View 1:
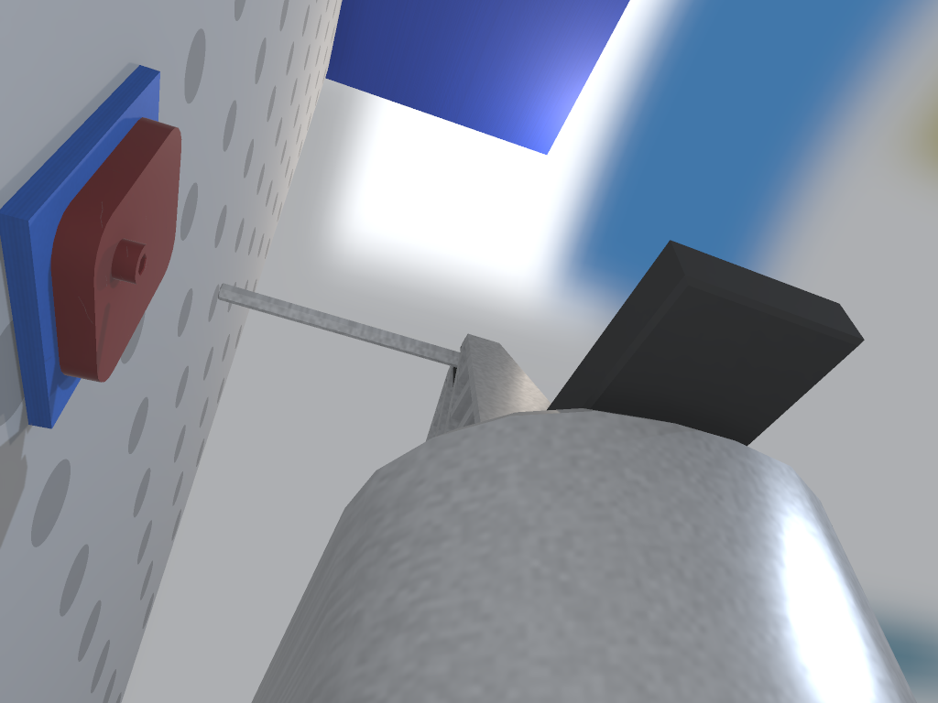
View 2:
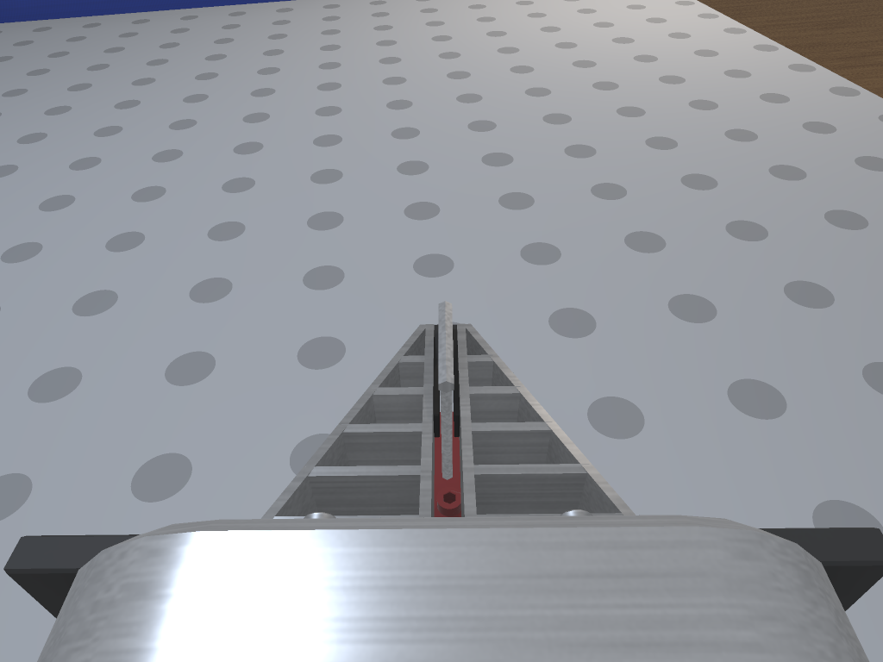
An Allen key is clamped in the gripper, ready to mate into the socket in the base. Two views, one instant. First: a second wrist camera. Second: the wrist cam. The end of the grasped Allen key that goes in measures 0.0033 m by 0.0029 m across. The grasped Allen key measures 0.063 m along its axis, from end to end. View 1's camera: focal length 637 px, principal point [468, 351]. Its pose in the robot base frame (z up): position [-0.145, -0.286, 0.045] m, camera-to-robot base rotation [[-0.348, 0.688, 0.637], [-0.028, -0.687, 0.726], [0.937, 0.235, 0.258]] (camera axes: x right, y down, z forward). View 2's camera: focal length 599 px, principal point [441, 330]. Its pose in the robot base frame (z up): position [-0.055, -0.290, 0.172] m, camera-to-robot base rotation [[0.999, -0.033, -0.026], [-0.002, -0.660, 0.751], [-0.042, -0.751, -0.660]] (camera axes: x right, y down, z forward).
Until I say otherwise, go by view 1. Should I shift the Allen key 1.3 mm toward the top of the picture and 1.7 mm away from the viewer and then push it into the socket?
Not yet. Tilt the Allen key's back end 2 deg toward the top of the picture, pivoting on its leading end. Then make that move, and push it straight in.
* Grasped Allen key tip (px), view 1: [220, 291]
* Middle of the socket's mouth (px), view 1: [142, 264]
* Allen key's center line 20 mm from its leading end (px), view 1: [323, 321]
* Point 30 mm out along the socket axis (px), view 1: [303, 305]
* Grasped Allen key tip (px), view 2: [447, 475]
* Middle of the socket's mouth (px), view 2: [449, 497]
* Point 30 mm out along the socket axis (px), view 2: [445, 434]
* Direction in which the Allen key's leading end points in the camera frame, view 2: [0.01, 0.73, 0.68]
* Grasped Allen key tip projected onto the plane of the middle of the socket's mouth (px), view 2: [449, 503]
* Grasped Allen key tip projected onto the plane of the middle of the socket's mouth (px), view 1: [138, 270]
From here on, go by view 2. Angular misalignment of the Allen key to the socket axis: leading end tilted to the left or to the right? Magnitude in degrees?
2 deg left
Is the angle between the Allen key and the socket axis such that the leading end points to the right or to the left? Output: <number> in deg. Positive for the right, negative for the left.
-2
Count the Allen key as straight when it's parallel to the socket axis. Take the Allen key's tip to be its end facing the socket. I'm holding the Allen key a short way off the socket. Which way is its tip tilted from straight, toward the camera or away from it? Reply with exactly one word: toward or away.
away
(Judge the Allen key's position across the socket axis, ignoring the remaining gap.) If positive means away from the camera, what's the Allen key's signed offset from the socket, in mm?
-2.1 mm
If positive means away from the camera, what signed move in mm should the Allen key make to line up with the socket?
+2.1 mm
